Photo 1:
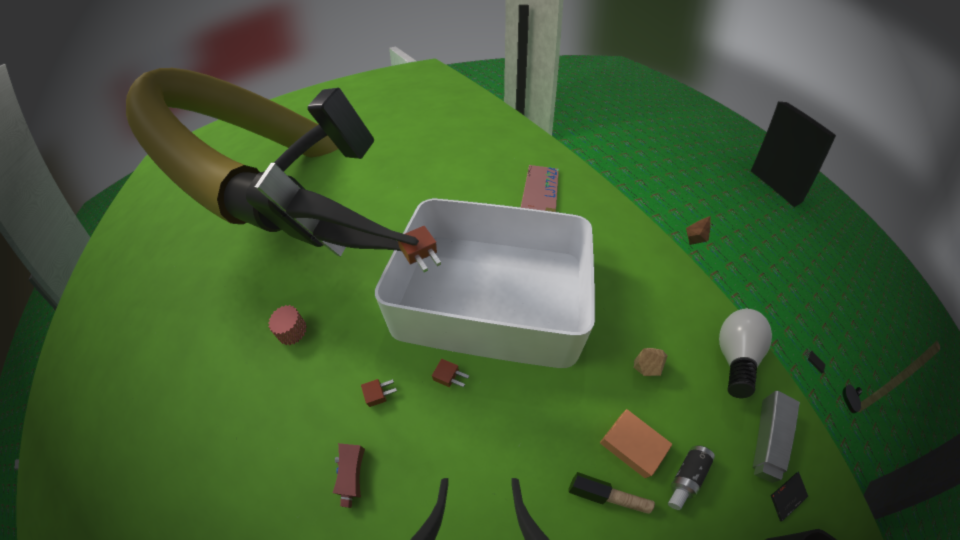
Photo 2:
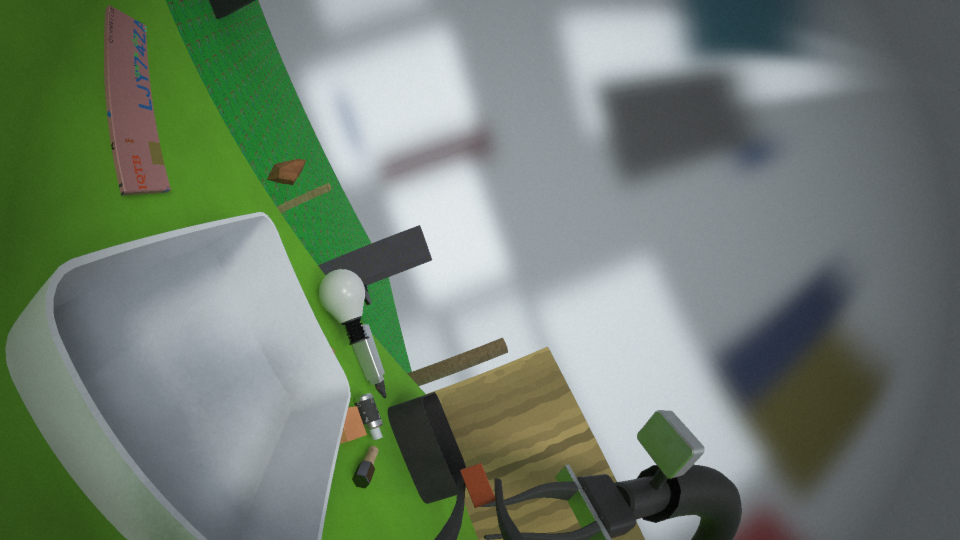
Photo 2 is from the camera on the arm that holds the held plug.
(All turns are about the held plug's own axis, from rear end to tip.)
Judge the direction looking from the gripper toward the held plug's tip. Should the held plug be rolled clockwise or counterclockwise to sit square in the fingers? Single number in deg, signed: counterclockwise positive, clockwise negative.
-21
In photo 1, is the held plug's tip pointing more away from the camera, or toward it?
toward
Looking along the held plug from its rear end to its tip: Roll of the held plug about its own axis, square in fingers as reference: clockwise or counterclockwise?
counterclockwise
